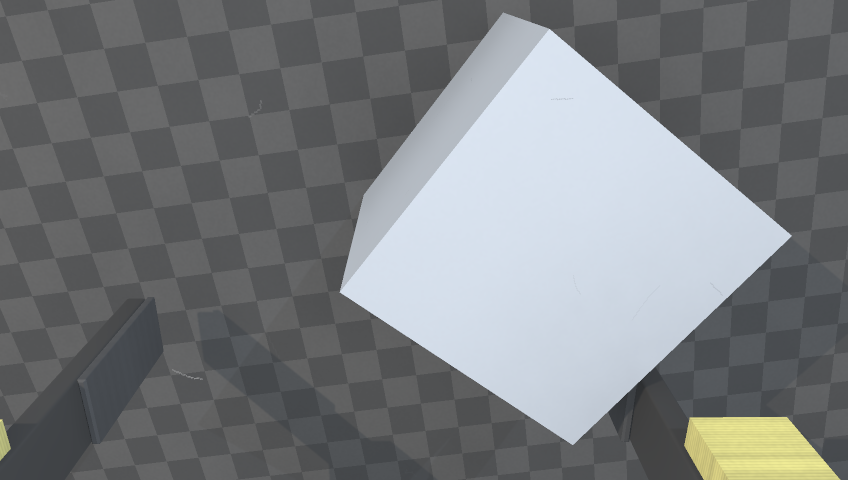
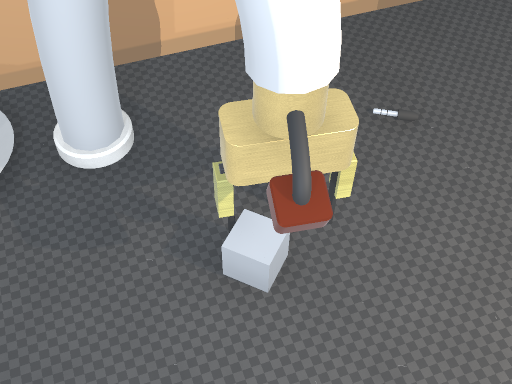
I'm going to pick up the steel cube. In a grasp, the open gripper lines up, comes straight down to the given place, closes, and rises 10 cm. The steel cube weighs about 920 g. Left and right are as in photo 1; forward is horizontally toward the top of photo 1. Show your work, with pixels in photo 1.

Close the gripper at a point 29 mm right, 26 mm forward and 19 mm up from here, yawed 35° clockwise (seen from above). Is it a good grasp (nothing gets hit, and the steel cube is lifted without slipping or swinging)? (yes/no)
Open fingertips: (295, 95) and (704, 374)
Their height above the table: 31 mm
Way in: clear.
The fingers overlap it by 18 mm from their tips.
Width at the pads: 49 mm
Once gripped, the pads press on it head-on.
Weight: about 920 g
Center of mass: (535, 211), 6 mm horizontally from the middle of where it's gripped
The pads can hold that.
Answer: yes
